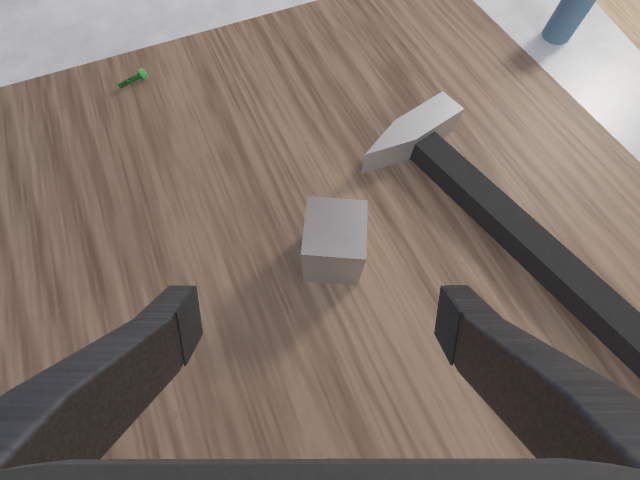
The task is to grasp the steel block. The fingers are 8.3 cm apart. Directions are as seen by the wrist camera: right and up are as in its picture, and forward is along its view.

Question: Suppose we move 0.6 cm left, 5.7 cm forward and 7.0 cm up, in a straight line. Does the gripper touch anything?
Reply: No.

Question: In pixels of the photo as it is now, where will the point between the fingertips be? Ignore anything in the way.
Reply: [307, 150]

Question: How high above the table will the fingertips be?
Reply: 5.1 cm

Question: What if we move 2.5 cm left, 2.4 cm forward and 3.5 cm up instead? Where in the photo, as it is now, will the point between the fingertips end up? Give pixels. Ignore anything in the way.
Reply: [259, 215]

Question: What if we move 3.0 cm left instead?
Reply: [234, 310]

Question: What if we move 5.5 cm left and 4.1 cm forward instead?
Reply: [201, 292]

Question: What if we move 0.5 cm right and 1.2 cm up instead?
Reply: [331, 276]
